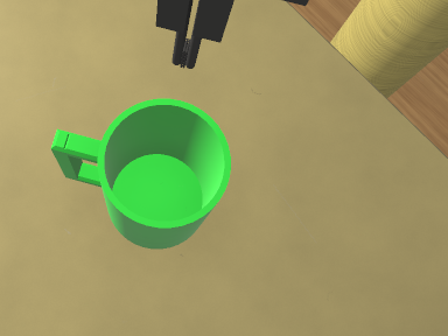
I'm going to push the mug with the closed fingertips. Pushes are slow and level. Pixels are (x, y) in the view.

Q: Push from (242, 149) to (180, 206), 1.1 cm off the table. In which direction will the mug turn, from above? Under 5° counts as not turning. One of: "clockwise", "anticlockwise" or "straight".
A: clockwise
